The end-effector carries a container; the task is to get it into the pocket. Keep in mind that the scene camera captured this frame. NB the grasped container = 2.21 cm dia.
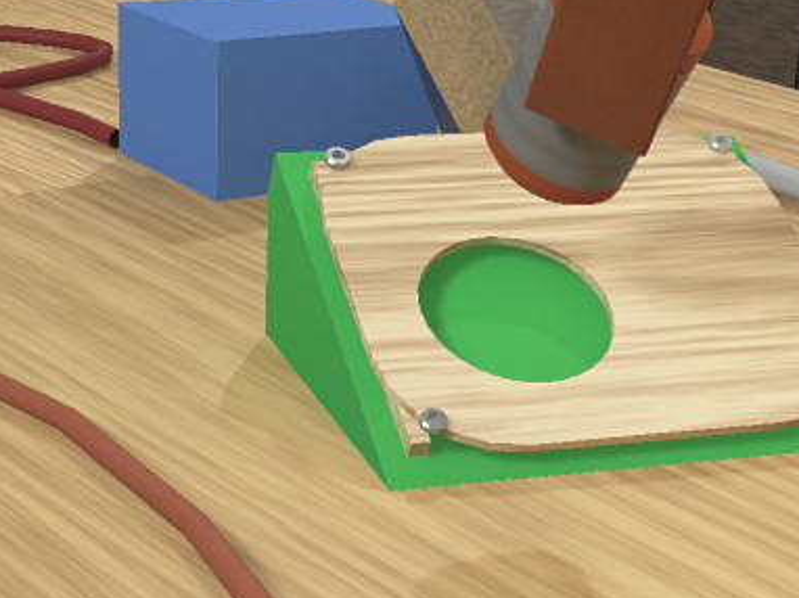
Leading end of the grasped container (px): (547, 161)
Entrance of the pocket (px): (516, 307)
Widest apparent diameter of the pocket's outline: 201 px
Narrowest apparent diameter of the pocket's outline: 138 px
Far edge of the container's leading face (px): (558, 127)
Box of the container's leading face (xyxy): [491, 118, 603, 205]
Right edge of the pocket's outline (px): (612, 339)
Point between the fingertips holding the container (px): (618, 60)
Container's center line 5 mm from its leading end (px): (562, 135)
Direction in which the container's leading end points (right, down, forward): [-0.35, 0.59, 0.73]
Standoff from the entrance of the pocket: 26.8 mm
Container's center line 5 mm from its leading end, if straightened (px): (556, 134)
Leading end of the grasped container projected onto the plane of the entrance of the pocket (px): (504, 291)

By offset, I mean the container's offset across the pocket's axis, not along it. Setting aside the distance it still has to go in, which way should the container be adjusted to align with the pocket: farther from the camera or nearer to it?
Nearer

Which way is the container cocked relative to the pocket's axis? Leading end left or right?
Left

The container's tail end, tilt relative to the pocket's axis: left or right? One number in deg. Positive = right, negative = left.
9.5

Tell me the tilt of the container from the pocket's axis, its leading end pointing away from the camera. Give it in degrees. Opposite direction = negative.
-4.1

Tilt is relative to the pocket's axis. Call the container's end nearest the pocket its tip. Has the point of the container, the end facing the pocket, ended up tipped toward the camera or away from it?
Toward the camera
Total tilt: 10.3°
